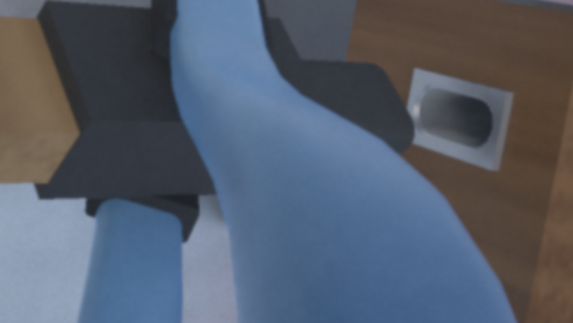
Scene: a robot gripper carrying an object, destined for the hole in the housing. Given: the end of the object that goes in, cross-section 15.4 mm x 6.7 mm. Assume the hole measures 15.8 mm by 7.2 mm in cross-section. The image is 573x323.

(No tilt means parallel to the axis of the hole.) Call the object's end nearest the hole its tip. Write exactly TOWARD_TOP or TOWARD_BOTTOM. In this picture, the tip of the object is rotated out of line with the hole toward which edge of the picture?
TOWARD_TOP

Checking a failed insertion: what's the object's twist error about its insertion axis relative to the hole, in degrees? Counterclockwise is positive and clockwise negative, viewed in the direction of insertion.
-40.0°

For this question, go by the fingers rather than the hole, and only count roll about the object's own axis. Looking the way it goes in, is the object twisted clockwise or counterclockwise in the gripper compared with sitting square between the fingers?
It's twisted clockwise in the gripper.

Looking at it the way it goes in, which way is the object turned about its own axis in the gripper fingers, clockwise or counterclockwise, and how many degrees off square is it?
15.6° clockwise

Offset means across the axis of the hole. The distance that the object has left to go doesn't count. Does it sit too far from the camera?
Yes.

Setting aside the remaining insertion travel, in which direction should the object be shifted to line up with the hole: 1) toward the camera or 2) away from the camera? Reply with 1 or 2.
1

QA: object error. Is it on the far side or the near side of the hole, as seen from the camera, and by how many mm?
Far side, 4 mm

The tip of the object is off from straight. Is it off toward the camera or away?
away

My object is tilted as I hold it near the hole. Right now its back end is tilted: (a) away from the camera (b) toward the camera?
b
